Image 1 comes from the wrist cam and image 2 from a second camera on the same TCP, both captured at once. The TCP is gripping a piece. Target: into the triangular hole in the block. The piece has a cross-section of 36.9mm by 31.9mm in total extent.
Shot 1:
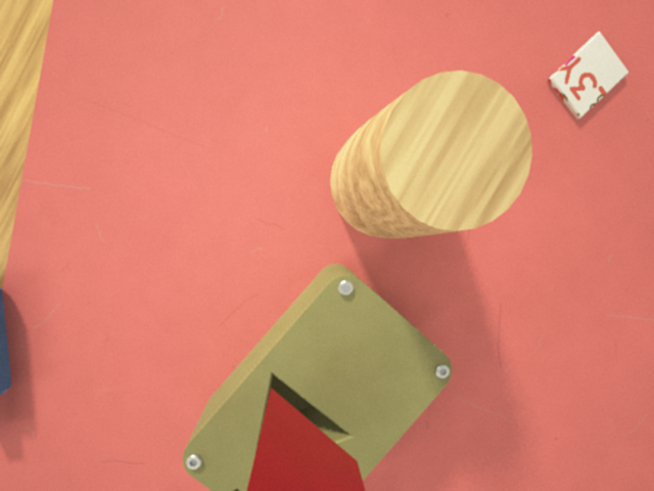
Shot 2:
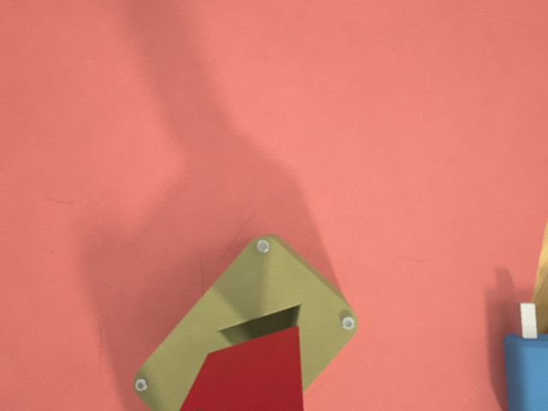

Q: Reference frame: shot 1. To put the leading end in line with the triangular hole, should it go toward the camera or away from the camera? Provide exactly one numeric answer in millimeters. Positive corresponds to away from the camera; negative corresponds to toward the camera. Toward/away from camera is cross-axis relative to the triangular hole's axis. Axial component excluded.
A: 2
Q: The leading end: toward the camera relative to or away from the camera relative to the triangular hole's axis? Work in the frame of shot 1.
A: toward
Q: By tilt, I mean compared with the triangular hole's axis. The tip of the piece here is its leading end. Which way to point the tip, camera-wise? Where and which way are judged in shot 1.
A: Toward the camera.
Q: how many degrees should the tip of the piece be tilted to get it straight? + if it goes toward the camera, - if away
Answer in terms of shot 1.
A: +7°
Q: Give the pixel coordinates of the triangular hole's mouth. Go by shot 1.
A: [292, 428]
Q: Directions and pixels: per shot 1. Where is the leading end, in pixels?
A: [292, 449]
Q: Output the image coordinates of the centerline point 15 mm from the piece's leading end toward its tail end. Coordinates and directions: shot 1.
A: [291, 479]
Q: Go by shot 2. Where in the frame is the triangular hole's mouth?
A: [266, 342]
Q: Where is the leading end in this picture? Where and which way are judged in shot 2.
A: [262, 363]
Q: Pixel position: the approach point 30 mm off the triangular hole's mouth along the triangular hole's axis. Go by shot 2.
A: [257, 381]
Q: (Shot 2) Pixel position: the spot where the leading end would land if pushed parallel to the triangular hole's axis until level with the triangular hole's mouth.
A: [266, 347]
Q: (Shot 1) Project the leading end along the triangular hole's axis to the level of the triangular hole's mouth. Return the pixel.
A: [293, 423]
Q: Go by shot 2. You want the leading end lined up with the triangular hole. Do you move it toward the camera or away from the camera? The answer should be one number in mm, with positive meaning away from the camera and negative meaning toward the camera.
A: -2
